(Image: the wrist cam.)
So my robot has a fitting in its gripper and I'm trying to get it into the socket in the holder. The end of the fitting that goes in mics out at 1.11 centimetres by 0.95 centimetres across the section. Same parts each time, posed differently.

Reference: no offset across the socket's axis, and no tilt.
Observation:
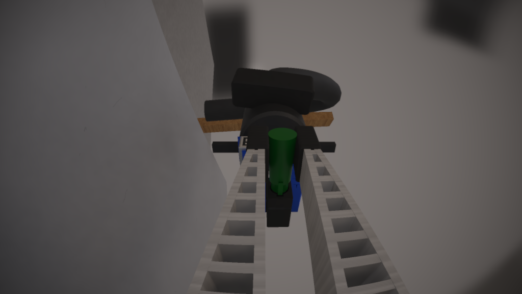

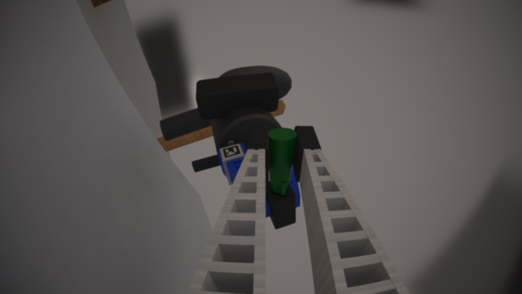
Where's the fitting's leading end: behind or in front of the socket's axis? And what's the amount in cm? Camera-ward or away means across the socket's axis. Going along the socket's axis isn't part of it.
in front, 0.04 cm
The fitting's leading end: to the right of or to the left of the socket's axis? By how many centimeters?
right, 0.04 cm
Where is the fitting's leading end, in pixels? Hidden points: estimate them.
[279, 187]
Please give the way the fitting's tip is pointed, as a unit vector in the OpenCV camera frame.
[0.00, 0.82, 0.57]
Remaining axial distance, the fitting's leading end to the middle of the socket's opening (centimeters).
0.16 cm

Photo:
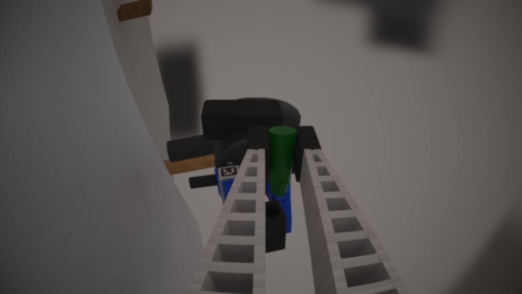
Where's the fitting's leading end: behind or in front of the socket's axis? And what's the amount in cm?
behind, 0.51 cm
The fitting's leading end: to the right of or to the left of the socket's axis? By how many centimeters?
right, 0.44 cm
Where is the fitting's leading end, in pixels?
[278, 190]
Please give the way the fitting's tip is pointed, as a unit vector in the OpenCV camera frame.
[-0.04, 0.90, 0.44]
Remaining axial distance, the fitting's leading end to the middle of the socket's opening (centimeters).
1.04 cm

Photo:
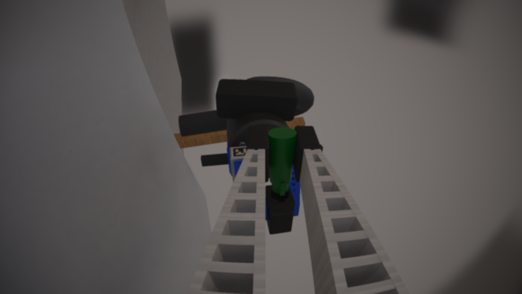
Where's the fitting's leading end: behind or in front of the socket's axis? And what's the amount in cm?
behind, 0.01 cm
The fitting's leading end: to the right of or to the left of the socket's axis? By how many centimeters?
0.00 cm
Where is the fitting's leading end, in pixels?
[280, 188]
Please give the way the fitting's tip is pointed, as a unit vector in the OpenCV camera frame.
[0.01, 0.85, 0.53]
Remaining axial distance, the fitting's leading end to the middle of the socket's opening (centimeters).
0.41 cm

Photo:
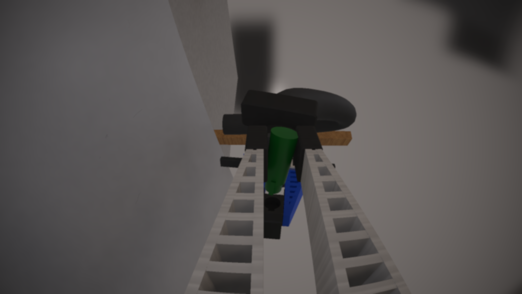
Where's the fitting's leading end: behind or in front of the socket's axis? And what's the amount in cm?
in front, 0.58 cm
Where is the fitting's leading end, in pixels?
[272, 188]
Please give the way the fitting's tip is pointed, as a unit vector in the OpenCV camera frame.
[-0.14, 0.84, 0.52]
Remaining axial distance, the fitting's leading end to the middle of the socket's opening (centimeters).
1.77 cm

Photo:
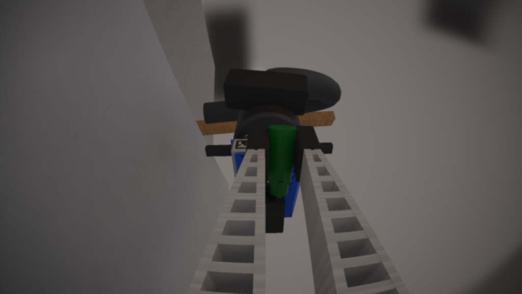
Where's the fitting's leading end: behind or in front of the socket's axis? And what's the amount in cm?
in front, 0.14 cm
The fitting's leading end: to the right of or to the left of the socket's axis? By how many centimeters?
right, 0.41 cm
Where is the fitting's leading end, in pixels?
[278, 192]
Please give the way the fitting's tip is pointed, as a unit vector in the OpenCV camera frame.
[-0.03, 0.95, 0.31]
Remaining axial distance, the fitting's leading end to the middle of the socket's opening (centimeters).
0.15 cm

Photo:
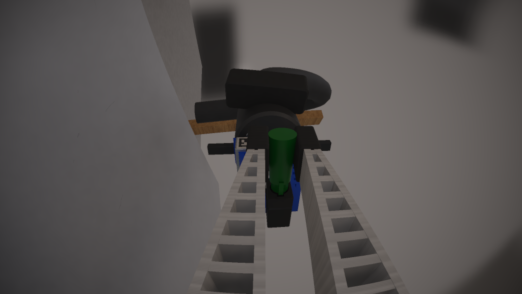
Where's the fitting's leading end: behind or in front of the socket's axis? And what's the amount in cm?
behind, 0.01 cm
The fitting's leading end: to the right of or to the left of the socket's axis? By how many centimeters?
right, 0.01 cm
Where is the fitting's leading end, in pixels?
[279, 187]
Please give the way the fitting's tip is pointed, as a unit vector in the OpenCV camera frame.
[0.00, 0.82, 0.57]
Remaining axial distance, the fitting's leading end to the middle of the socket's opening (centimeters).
0.02 cm

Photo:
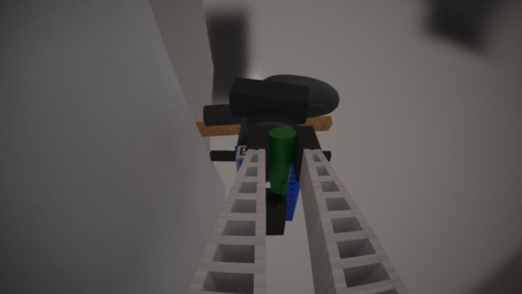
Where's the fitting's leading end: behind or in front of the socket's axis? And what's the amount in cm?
in front, 0.02 cm
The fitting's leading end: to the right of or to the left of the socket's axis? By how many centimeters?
right, 0.21 cm
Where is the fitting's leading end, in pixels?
[278, 188]
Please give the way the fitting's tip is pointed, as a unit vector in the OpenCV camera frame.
[-0.02, 0.85, 0.53]
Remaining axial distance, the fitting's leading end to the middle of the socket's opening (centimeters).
0.82 cm
